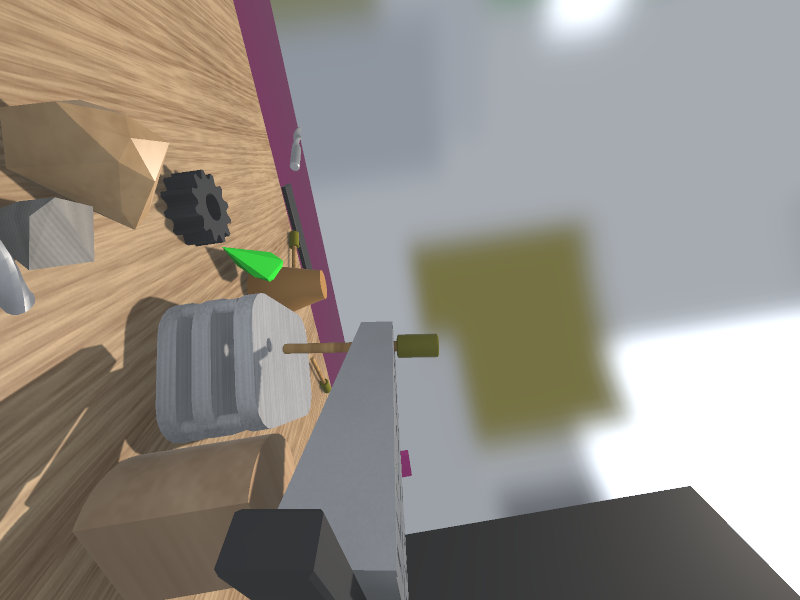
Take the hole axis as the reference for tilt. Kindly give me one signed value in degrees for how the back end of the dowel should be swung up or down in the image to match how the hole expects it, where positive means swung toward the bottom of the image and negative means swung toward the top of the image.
-7°

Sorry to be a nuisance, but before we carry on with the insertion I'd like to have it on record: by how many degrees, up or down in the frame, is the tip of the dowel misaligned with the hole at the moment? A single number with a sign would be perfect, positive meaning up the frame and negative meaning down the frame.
+7°

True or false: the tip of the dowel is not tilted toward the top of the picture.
False

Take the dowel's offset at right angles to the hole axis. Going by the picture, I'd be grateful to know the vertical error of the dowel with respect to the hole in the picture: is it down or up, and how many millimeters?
Down, 2.4 mm

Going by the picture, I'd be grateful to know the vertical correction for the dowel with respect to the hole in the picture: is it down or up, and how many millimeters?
Up, 2.4 mm

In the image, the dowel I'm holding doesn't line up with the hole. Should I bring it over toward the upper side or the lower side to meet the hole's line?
upper

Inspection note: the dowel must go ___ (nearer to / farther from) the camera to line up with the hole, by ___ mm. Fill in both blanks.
Farther from, 1.7 mm

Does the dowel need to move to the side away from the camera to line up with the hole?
Yes

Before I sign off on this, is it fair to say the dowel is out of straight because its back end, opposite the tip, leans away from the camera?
No
